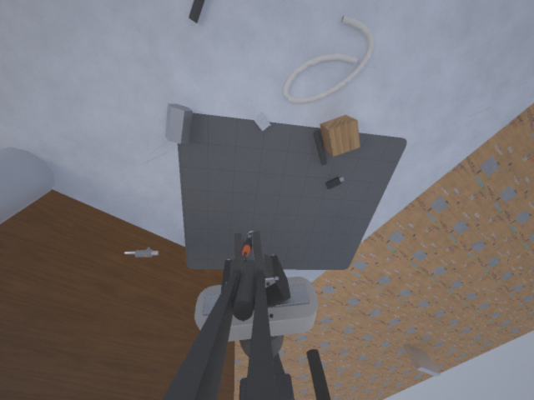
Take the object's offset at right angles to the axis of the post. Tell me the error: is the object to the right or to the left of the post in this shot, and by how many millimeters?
To the right, 6.5 millimeters
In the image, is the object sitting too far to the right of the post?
Yes
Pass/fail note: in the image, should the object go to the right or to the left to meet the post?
To the left
